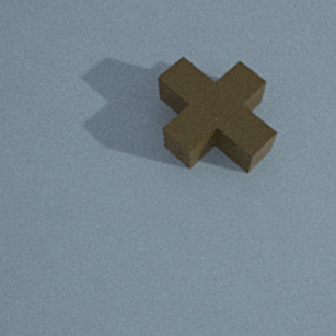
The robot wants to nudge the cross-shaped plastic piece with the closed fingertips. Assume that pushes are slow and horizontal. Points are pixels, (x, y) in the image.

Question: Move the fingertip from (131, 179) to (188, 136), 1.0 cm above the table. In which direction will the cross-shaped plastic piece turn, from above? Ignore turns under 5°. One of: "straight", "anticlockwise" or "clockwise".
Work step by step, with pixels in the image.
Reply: In the image, it goes mostly right.
The center of mass is at (215, 114).
The push's line passes through the center of mass.
Pushing right, through the center of mass, slides it with almost no turn.
Answer: straight
